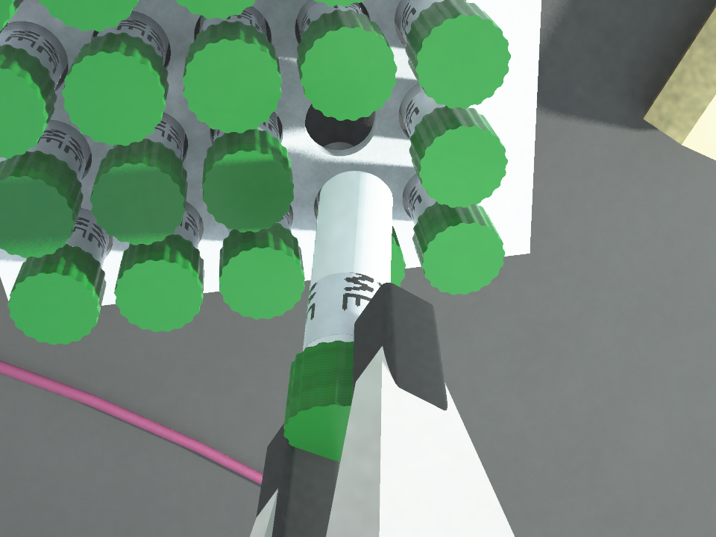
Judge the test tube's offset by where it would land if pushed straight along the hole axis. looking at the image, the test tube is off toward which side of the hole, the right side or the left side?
the left side
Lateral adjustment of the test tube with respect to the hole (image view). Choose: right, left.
Right
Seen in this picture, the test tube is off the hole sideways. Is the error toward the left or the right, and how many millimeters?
Toward the left, 0.8 mm
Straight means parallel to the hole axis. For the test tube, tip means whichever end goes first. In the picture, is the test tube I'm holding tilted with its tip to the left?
No
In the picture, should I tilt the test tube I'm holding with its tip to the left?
Yes
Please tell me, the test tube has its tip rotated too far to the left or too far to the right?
Too far to the right.
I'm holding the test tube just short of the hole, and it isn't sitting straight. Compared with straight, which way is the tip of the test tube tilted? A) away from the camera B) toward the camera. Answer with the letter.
B
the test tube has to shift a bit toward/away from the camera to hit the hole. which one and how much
toward, 2.1 mm
